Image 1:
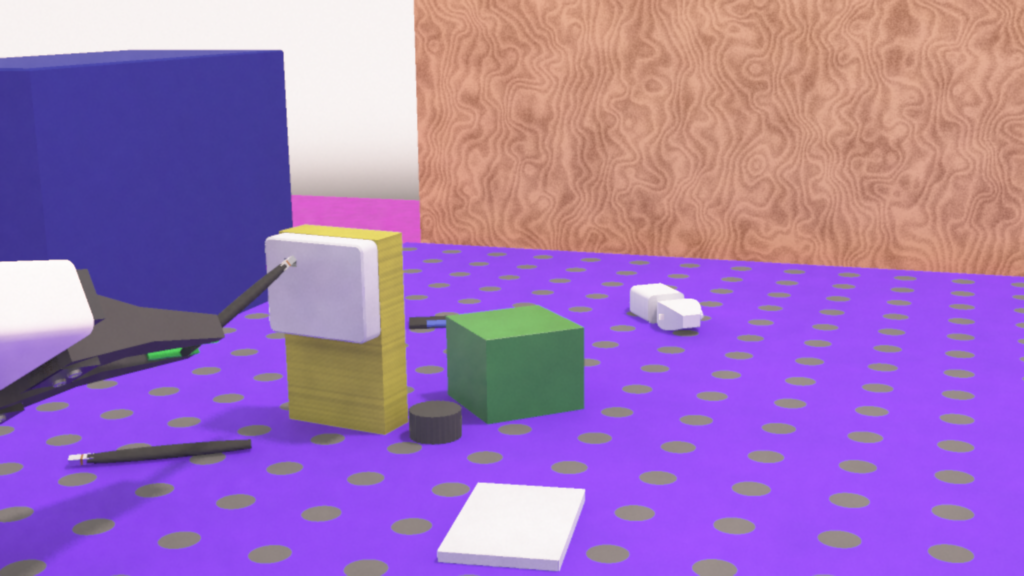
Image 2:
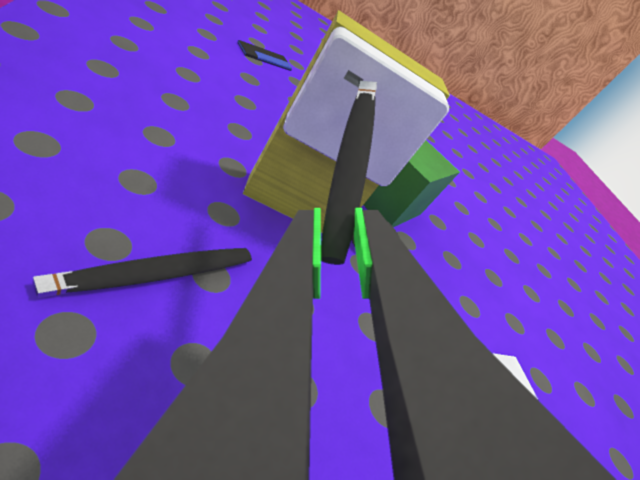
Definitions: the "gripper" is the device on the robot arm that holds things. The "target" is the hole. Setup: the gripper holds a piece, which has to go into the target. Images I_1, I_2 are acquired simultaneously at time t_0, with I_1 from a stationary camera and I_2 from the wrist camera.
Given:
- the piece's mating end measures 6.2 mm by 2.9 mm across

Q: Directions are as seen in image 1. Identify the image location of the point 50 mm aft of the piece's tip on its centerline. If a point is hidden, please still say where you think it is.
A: (226, 315)
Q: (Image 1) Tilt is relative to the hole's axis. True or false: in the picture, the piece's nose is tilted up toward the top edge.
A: True
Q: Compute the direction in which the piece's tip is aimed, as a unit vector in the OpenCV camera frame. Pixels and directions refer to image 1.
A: [0.41, -0.49, 0.77]
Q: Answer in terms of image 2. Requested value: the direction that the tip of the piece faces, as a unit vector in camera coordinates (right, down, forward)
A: [0.19, -0.81, 0.55]
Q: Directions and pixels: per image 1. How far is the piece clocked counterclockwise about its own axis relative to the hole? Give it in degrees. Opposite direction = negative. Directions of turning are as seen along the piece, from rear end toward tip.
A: +30
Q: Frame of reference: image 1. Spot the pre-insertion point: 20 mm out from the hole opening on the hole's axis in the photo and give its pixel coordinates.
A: (263, 270)
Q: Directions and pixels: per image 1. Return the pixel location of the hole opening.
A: (290, 262)
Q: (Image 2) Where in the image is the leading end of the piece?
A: (368, 84)
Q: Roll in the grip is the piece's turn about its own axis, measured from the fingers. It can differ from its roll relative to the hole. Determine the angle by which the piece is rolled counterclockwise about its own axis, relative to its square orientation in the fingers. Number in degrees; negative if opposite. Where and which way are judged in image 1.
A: +2
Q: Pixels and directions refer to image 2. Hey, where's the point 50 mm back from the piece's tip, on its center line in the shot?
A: (348, 182)
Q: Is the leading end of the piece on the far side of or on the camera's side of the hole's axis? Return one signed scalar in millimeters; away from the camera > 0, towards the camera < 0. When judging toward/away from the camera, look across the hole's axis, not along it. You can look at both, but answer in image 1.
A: -5.5
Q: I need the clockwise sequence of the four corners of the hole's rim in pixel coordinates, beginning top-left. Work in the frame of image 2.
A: (348, 69), (363, 79), (358, 87), (343, 78)
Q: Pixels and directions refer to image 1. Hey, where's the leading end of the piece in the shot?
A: (291, 259)
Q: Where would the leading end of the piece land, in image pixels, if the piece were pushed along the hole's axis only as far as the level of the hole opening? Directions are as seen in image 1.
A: (298, 257)
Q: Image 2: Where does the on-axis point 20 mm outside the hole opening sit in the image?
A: (353, 98)
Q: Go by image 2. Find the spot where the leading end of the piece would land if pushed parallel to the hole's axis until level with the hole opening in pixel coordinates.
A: (368, 79)
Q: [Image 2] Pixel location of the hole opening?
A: (353, 78)
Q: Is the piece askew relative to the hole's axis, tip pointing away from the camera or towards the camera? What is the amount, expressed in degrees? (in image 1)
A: Towards, 4 degrees
